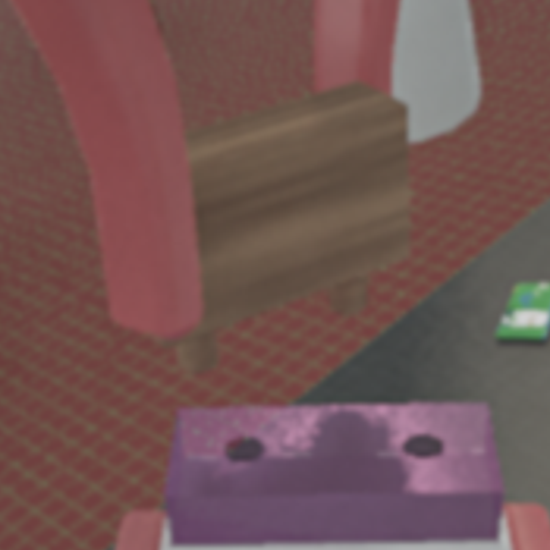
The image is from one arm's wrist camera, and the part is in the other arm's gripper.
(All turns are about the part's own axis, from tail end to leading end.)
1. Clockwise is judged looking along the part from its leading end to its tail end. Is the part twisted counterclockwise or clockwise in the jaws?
counterclockwise
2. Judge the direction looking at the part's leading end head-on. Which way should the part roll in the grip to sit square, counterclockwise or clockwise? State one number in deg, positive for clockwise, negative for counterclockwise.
26
